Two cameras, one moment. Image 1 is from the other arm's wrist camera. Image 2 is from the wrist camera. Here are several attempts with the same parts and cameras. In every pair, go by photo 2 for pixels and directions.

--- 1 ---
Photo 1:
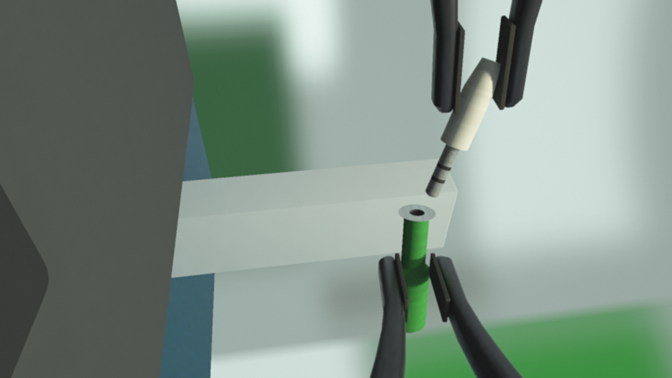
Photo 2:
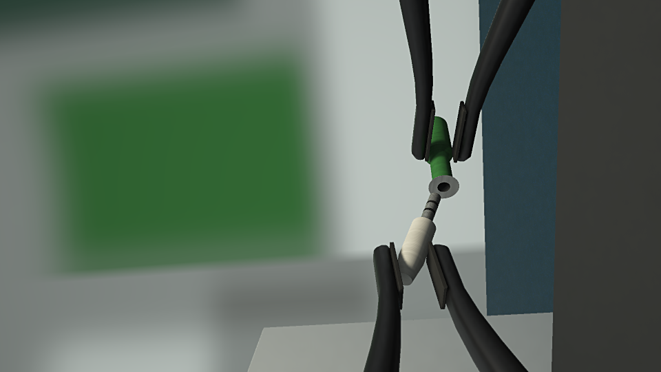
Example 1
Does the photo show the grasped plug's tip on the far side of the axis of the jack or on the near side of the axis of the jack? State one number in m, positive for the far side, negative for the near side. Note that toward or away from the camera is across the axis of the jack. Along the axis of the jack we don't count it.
-0.001
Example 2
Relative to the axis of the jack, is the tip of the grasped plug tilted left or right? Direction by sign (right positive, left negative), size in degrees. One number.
18
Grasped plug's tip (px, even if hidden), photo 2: (435, 196)
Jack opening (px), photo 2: (443, 187)
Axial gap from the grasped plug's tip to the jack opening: 0.005 m

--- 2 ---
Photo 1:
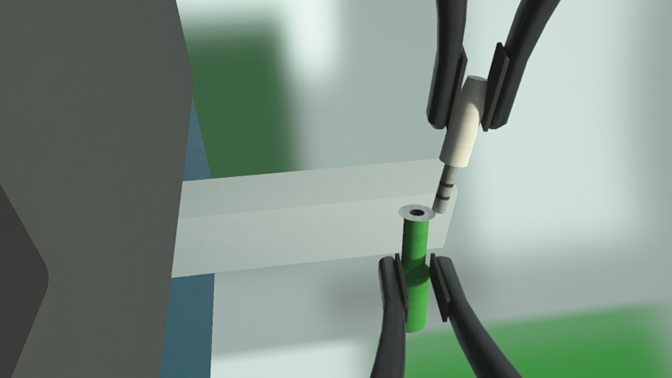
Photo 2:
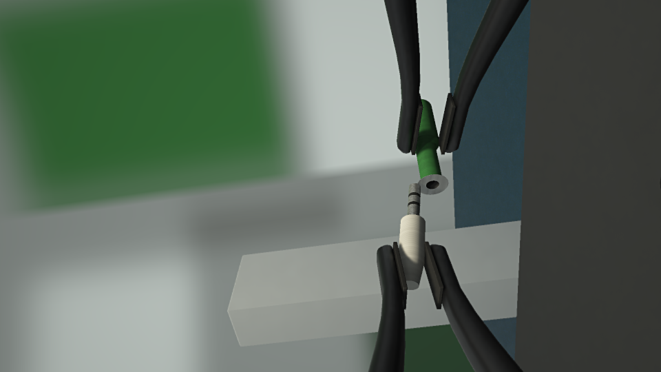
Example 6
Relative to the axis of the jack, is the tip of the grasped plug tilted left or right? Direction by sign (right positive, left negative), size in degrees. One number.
9
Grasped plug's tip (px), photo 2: (414, 185)
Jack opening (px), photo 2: (432, 184)
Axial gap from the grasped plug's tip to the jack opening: 0.000 m

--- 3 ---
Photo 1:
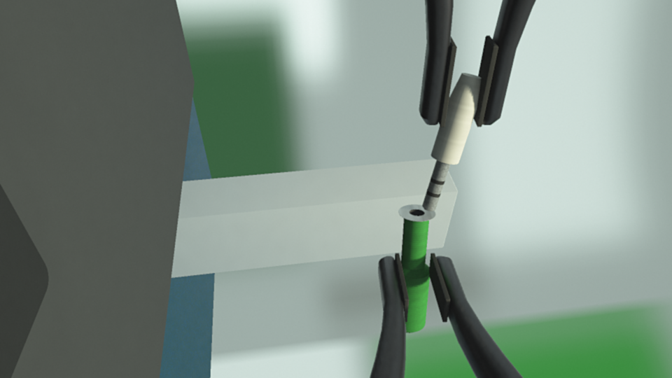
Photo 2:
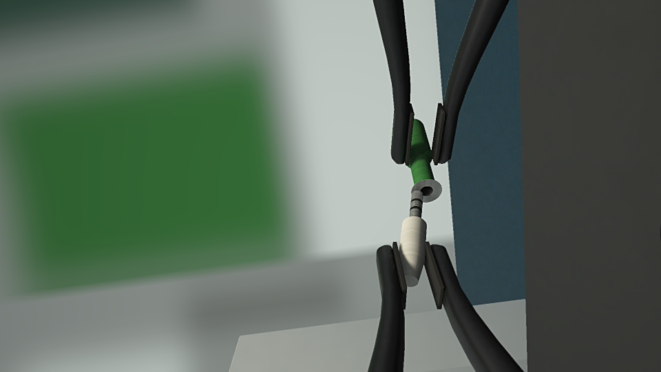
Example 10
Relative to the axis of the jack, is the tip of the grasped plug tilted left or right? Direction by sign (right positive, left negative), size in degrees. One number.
11
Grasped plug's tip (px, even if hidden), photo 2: (417, 193)
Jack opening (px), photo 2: (426, 191)
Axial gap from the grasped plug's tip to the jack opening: 0.001 m
